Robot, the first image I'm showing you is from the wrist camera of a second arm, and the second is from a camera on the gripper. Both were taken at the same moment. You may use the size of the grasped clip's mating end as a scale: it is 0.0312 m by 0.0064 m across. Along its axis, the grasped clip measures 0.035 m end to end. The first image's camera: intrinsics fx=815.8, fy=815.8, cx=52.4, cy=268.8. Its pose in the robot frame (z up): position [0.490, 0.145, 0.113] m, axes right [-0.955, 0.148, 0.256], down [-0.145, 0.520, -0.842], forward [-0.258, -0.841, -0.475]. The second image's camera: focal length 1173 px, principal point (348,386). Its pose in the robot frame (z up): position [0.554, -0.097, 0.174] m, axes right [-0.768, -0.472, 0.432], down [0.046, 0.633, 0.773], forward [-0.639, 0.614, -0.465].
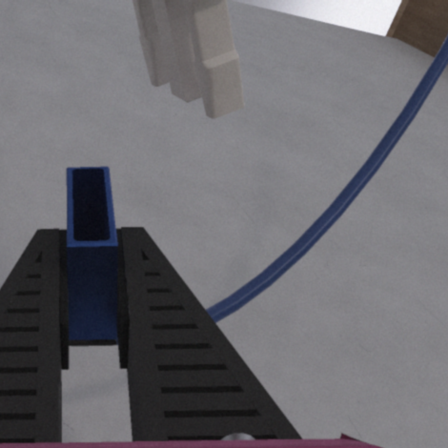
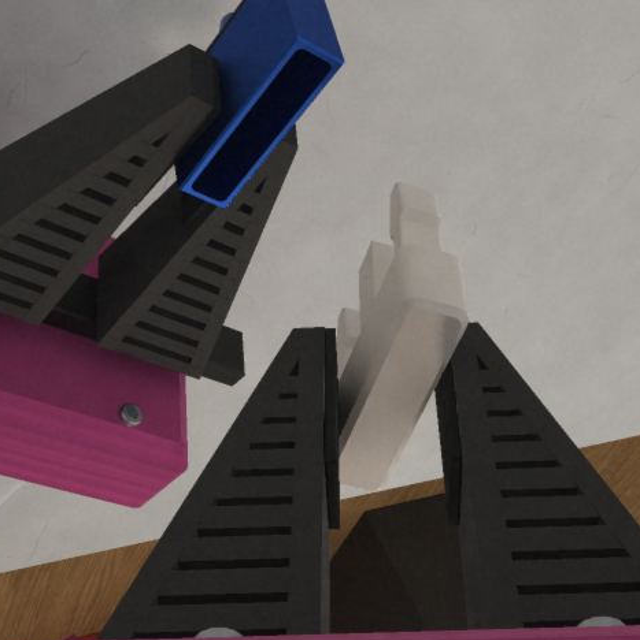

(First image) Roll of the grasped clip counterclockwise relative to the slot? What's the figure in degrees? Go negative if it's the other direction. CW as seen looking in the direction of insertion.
18
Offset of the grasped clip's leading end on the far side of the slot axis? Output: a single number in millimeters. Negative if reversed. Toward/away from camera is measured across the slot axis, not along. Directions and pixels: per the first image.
3
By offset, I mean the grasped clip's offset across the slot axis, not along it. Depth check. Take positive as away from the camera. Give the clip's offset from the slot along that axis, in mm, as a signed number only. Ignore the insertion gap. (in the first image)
+3
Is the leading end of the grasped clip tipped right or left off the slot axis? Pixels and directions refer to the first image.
Right
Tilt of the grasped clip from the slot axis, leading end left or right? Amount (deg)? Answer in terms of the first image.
Right, 14°
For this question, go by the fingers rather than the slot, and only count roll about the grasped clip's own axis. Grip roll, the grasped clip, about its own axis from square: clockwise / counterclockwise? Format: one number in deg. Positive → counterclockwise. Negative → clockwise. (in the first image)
-21
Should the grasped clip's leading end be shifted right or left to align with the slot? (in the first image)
Left
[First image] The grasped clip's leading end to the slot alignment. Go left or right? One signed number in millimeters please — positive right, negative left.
-20
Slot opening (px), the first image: (89,201)
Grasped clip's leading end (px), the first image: (194,94)
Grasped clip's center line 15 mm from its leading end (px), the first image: (178,16)
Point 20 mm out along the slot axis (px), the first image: (89,107)
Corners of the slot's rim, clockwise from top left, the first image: (72,168), (103,168), (110,240), (73,241)
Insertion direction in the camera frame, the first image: [0.03, 0.85, 0.53]
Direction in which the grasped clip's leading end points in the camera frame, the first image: [0.27, 0.83, 0.49]
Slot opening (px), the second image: (259,129)
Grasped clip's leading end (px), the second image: (384,259)
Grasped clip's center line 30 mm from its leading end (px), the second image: (391,381)
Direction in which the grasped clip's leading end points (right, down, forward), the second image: [-0.01, -0.65, 0.76]
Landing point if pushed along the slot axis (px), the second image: (357,172)
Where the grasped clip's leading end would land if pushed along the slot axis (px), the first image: (187,197)
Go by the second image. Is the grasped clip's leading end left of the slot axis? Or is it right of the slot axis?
Right
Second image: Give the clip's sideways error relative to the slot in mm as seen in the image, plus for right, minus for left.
+14 mm
